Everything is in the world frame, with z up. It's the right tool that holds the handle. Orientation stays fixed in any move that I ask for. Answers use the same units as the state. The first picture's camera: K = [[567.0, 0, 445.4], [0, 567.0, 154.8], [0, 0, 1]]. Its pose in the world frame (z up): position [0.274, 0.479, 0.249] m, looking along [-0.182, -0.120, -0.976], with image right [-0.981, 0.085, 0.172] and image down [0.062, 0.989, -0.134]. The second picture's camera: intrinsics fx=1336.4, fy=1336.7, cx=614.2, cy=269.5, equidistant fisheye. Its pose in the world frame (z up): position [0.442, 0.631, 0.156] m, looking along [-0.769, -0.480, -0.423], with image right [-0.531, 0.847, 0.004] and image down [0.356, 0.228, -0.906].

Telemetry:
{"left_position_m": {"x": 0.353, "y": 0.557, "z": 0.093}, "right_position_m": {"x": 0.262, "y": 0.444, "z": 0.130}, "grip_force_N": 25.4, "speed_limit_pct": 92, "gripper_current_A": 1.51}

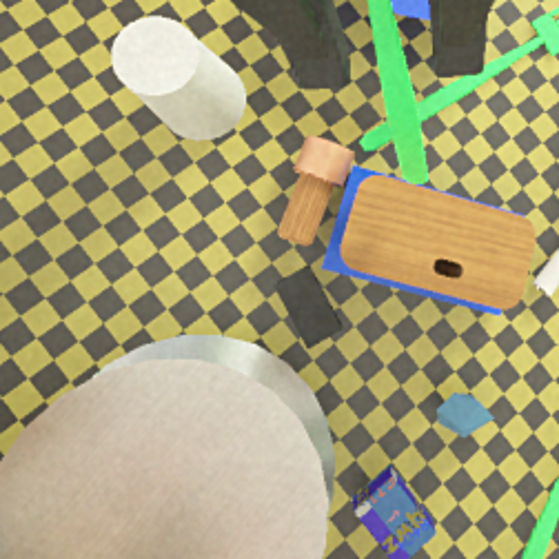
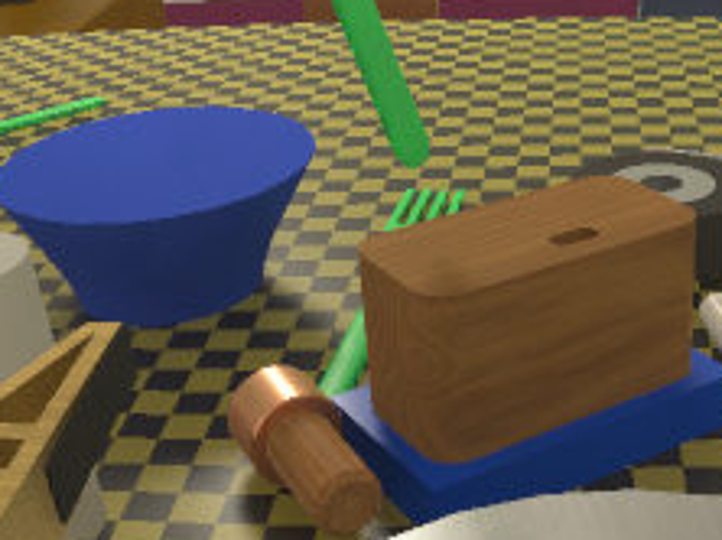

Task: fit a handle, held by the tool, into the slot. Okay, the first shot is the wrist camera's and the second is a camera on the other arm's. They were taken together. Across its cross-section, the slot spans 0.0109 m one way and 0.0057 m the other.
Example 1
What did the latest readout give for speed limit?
92%
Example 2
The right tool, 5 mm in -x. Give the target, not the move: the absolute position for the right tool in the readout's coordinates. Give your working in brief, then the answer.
Now at {"x": 0.262, "y": 0.444, "z": 0.130}
Move by {"x": -0.005, "y": 0.000, "z": 0.000}
x: 0.262 - 0.005 = 0.257
y: 0.444 + 0.000 = 0.444
z: 0.130 + 0.000 = 0.130
So: {"x": 0.257, "y": 0.444, "z": 0.130}
